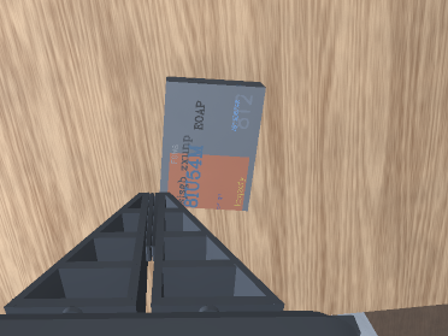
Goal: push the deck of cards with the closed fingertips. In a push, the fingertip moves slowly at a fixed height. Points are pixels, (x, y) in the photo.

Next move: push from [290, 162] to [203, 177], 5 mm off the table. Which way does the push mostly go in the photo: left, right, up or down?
left

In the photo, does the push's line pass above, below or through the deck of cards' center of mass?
Below it

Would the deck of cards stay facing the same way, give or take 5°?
No
